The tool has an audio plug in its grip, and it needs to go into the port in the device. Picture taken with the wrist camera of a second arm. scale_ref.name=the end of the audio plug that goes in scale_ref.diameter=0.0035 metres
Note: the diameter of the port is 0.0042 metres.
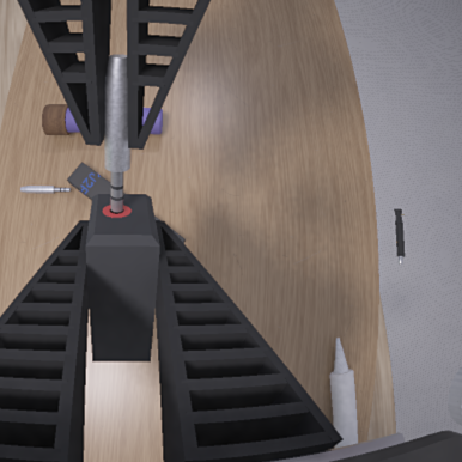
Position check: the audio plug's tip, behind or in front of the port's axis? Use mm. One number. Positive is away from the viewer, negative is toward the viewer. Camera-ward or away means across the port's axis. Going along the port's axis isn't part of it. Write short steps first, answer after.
Tip at [117, 210], port at [116, 210]
Gap along the axis ≈ 0.3 mm
Pushed straight in, it lands at [117, 211]
Its miss has a component of 0.2 px toward the viewer
Scale that way ≈ 1.59 px/mm
Offset = 0.2 / 1.59 = 0.1 mm
So: -0.1
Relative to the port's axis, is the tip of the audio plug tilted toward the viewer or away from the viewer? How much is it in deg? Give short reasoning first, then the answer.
If it were straight, the audio plug would be seen about 63° from end-on
It's seen about 56° from end-on
Its back end leans 63 - 56 = 7° toward the viewer, so its tip points away from the viewer
So: 7° away
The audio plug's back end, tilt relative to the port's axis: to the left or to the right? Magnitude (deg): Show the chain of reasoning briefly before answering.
Tip at [117, 210]
30 mm back along its center line: [118, 108]
If it were straight, that would be at [117, 104]
The difference has a component of 0.5 px to the right
At about 4.07 px/mm, that's 0.5 / 4.07 = 0.1 mm
Its back end leans asin(0.1 / 30) = 0° that way
So: 0°
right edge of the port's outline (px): [124, 210]
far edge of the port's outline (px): [116, 207]
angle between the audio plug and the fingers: 0°
